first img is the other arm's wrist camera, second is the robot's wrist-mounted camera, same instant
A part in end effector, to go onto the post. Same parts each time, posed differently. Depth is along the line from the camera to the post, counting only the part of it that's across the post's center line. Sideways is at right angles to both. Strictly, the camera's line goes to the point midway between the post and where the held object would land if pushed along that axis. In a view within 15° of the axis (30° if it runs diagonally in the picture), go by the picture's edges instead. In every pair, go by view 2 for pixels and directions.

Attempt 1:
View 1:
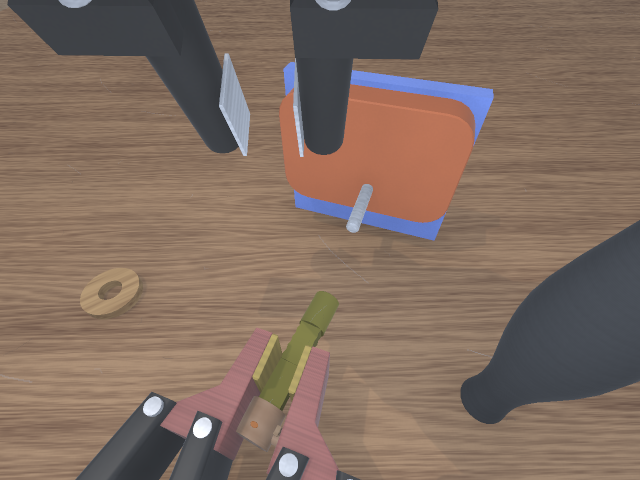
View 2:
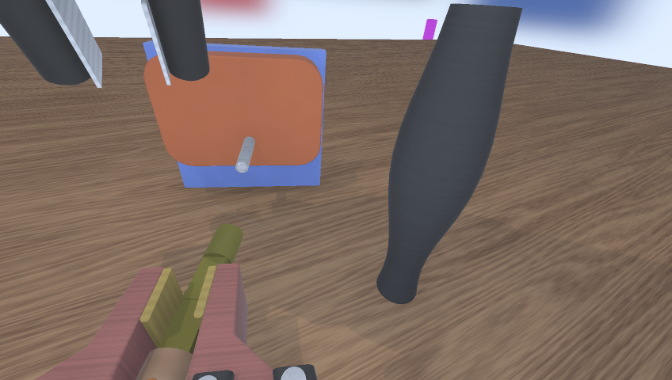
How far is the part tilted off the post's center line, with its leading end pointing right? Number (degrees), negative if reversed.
7

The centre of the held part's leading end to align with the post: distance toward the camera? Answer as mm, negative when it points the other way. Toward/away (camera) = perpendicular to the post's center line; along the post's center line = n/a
9.9

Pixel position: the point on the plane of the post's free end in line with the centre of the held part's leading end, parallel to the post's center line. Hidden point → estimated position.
(241, 188)

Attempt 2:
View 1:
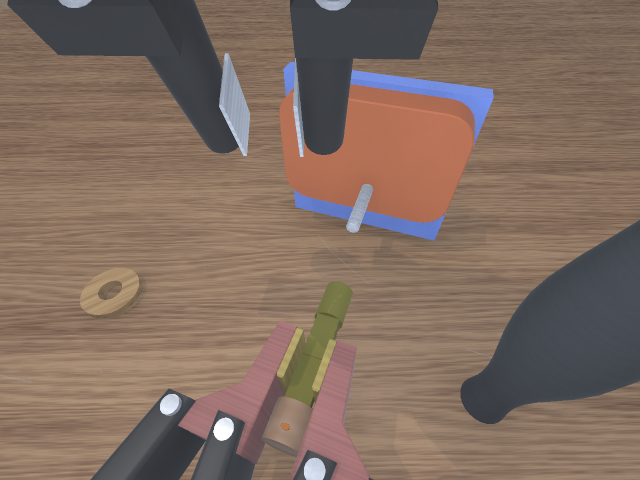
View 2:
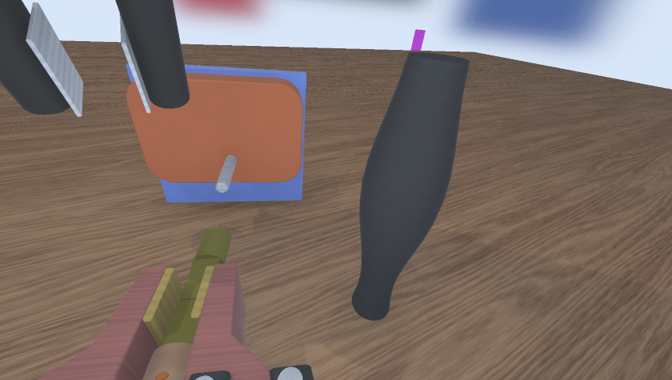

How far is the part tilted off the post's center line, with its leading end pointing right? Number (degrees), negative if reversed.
1

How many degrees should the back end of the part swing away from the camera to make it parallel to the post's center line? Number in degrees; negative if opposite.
3

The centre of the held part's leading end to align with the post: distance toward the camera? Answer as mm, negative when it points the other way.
1.4

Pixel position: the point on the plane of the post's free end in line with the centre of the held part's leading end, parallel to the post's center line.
(230, 194)

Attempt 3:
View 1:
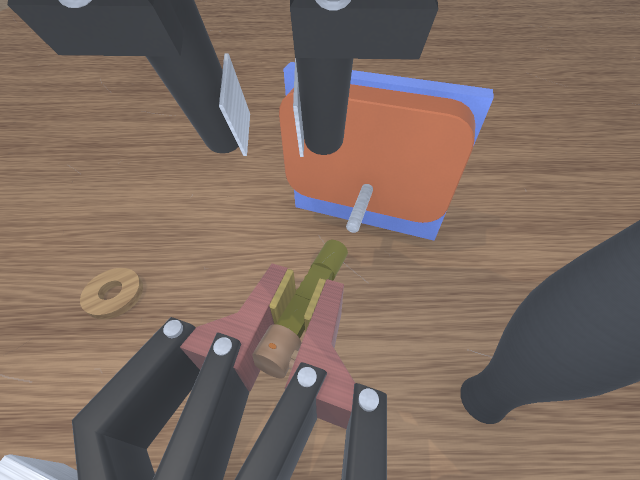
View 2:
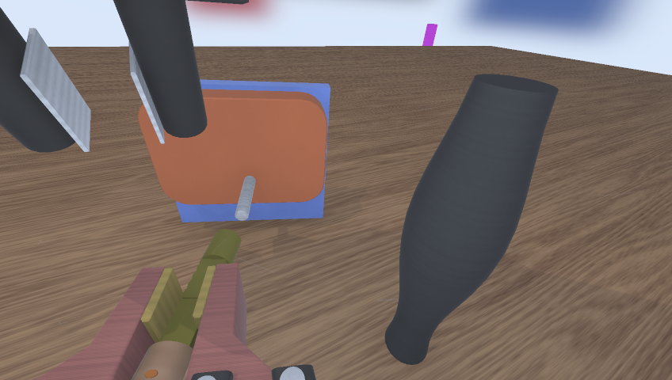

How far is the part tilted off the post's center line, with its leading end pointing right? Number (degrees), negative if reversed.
7

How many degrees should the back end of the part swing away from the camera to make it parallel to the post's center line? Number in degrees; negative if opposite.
4

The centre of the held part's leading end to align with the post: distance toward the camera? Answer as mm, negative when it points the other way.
1.1

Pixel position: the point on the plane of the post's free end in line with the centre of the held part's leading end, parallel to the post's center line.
(233, 218)

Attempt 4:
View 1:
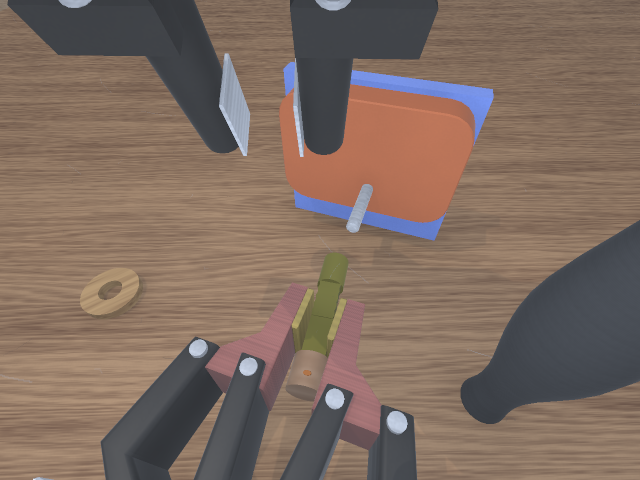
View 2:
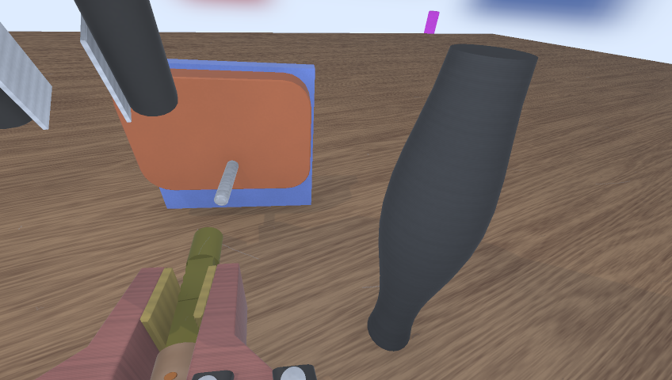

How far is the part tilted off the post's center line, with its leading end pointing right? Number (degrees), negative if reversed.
-4

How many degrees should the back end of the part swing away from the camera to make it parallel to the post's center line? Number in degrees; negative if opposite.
7

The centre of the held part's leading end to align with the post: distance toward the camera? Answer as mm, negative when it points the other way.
5.5

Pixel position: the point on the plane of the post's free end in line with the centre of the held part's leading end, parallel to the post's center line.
(217, 211)

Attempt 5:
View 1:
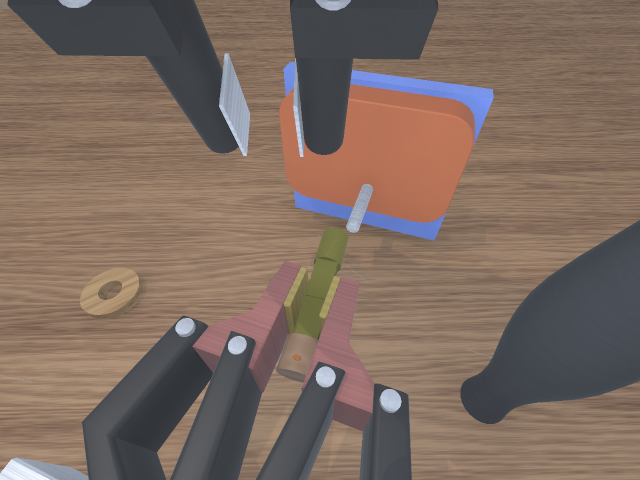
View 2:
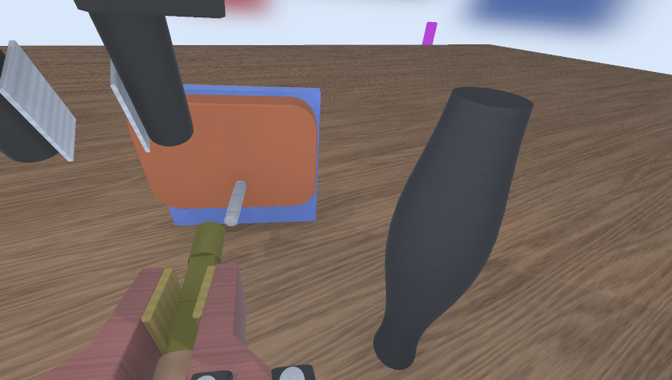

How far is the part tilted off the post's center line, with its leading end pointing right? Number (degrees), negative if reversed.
-5

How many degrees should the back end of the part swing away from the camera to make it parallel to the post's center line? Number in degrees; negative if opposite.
-2

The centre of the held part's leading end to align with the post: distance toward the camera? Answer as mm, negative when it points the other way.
-4.8

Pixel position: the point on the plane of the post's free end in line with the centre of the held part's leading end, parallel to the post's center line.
(218, 210)

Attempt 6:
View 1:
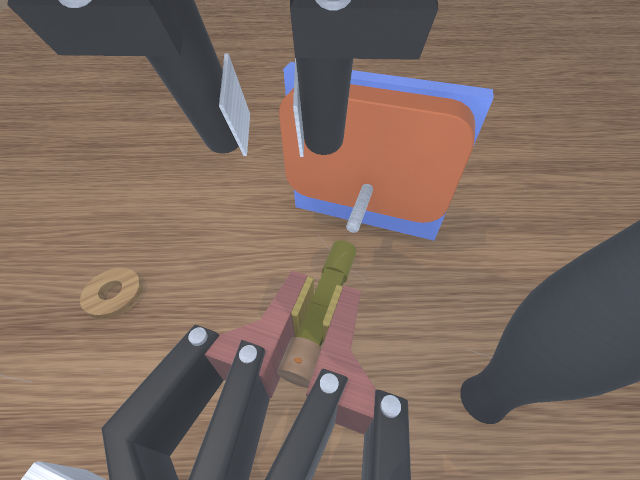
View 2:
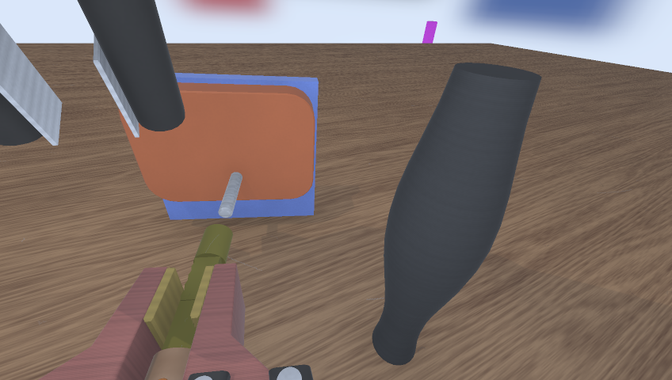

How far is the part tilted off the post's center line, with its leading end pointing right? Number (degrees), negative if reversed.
0

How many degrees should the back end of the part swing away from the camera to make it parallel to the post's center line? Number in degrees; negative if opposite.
0

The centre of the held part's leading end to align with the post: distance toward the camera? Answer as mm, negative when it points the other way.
0.0

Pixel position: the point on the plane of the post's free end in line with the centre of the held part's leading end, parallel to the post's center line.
(224, 214)
